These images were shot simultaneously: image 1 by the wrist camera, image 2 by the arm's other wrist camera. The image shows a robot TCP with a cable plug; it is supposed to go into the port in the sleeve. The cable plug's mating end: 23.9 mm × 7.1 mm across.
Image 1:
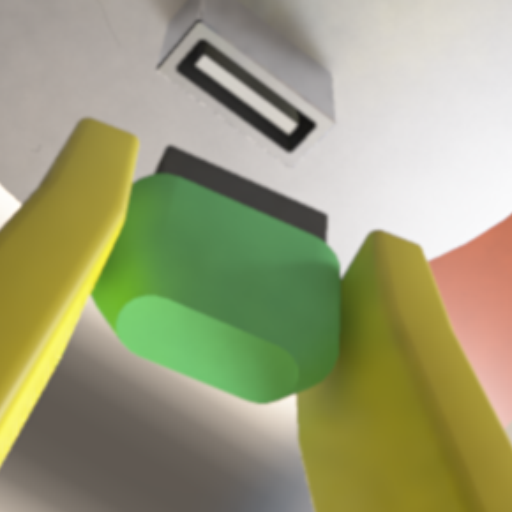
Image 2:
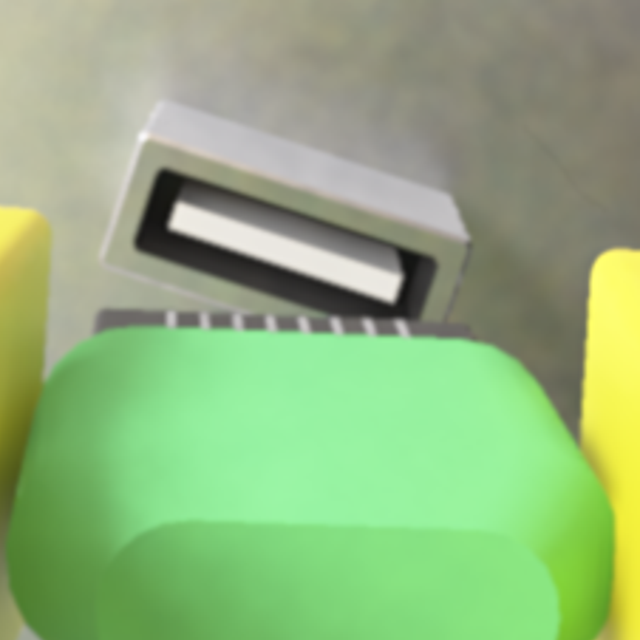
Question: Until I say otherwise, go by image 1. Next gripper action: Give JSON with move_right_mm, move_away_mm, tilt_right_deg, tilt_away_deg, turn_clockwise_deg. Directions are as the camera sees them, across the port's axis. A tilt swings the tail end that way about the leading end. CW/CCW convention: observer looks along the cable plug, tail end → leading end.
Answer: {"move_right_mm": 0.0, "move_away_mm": 0.0, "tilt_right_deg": 4, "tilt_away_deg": 3, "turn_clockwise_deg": 15}
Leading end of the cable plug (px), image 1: (239, 199)
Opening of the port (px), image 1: (247, 97)
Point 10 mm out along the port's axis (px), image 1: (244, 126)
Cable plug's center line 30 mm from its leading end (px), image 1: (212, 329)
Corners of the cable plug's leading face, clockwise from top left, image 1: (167, 142), (330, 214), (308, 254), (148, 184)
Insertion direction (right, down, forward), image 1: [0.02, -0.48, 0.88]
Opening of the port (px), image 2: (285, 254)
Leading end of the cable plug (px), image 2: (281, 369)
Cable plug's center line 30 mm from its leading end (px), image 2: (322, 577)
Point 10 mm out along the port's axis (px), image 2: (284, 285)
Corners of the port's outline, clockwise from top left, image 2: (157, 164), (441, 258), (412, 344), (129, 249)
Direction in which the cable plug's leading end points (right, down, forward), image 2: [-0.07, -0.07, 1.00]
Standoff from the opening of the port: 0.0312 m
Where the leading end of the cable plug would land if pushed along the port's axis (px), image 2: (285, 254)
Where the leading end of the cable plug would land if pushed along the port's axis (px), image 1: (247, 97)
